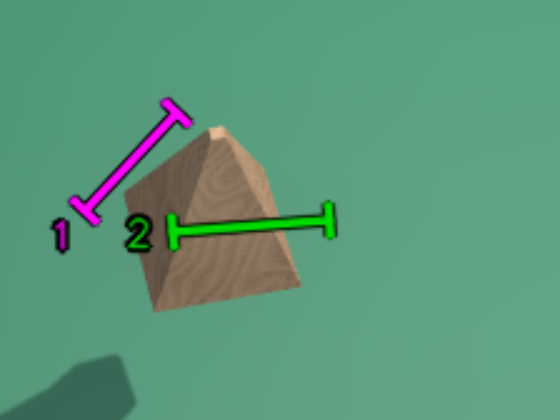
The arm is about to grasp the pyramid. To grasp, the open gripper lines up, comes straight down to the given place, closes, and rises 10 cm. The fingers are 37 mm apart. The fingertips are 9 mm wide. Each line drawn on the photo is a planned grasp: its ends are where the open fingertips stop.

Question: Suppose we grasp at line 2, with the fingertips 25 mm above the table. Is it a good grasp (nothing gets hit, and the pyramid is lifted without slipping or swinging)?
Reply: No
